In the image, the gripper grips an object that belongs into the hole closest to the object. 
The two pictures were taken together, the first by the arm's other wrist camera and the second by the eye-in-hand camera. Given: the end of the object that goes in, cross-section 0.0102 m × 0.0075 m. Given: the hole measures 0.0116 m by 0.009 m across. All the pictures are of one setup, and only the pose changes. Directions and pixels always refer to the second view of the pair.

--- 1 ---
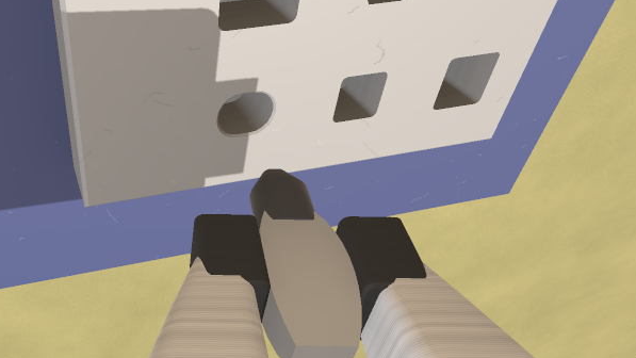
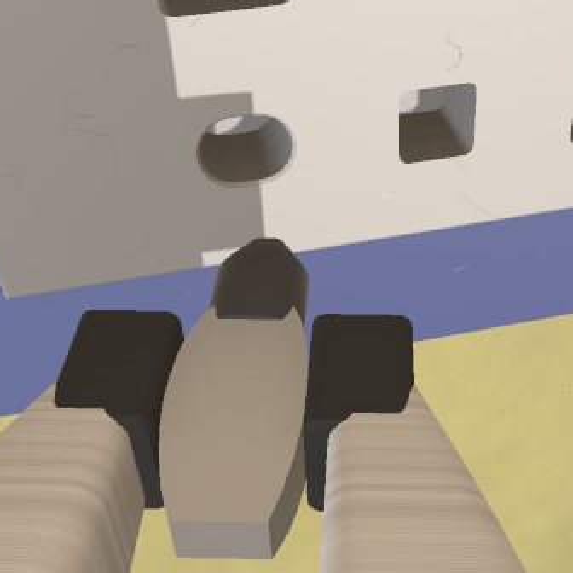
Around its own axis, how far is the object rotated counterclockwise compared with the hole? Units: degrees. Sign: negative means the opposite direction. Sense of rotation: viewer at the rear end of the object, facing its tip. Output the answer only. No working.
-2
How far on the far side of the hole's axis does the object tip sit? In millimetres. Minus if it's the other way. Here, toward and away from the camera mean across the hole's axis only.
4.3
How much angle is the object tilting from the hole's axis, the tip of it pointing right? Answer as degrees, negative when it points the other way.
14
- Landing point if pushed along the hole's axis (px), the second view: [249, 181]
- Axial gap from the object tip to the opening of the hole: 15.3 mm

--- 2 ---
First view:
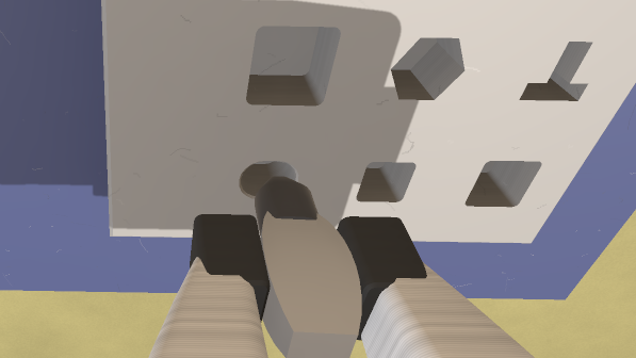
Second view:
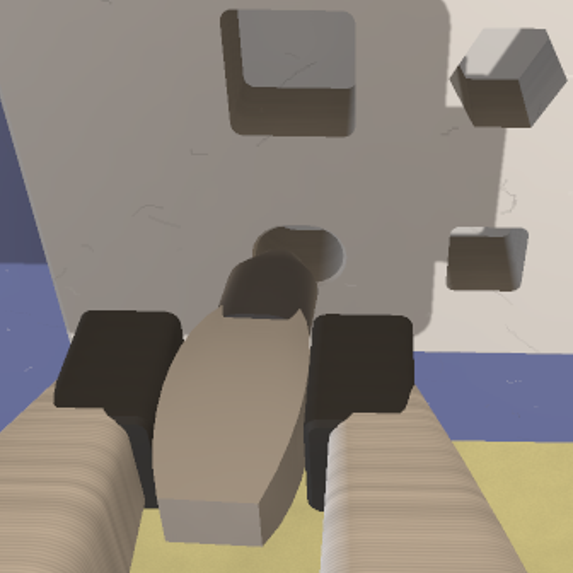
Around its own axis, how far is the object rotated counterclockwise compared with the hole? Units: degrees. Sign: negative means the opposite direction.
0
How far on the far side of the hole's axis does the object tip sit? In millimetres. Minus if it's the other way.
-7.1
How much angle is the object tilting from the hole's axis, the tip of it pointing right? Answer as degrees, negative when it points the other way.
3
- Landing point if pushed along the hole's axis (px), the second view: [287, 208]
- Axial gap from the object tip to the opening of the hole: 11.7 mm
